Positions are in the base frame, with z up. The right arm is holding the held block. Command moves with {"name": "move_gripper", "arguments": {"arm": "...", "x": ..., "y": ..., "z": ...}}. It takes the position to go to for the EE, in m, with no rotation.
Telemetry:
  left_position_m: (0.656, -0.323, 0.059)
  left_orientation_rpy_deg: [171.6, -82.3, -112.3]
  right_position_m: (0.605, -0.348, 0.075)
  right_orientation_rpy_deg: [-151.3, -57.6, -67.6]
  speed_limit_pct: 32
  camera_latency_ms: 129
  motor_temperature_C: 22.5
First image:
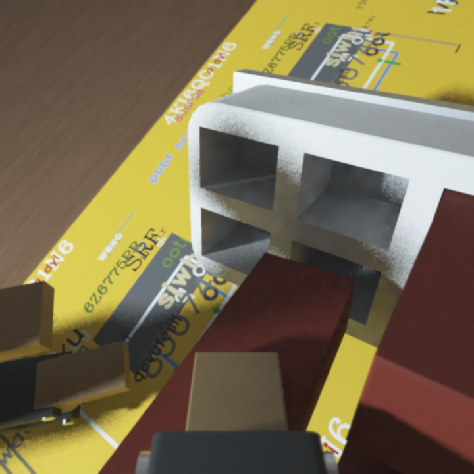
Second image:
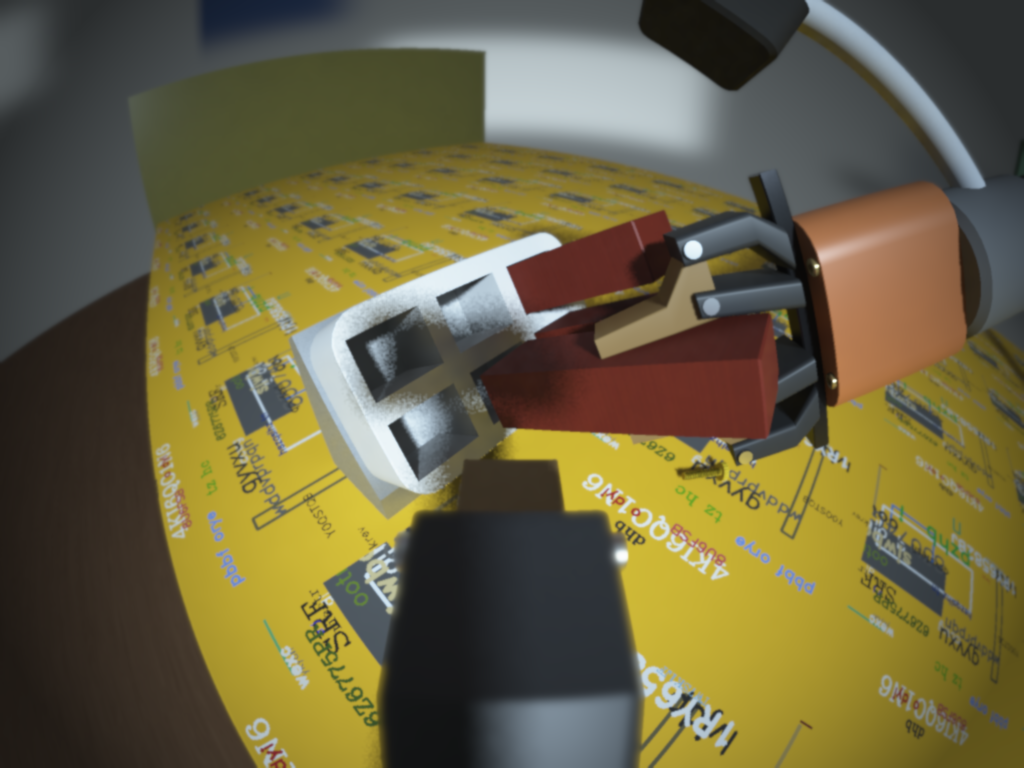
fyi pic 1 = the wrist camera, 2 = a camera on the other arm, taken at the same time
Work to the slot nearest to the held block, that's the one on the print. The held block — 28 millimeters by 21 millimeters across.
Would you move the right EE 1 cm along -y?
{"name": "move_gripper", "arguments": {"arm": "right", "x": 0.605, "y": -0.358, "z": 0.075}}
